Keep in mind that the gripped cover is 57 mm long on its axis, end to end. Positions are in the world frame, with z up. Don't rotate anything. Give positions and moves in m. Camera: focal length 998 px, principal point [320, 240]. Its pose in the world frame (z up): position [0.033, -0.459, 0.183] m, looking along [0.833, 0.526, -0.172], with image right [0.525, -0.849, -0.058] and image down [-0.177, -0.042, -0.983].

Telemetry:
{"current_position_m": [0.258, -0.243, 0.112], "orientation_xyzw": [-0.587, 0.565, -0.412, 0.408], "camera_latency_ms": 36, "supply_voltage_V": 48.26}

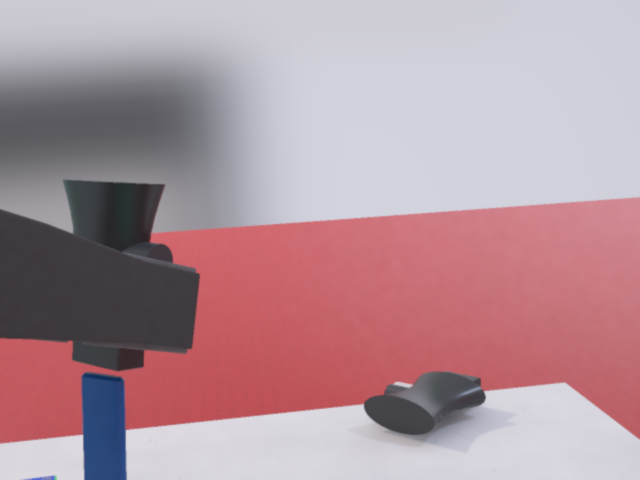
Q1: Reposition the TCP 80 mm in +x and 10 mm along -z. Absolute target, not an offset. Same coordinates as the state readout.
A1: [0.338, -0.243, 0.102]
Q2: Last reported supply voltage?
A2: 48.26 V
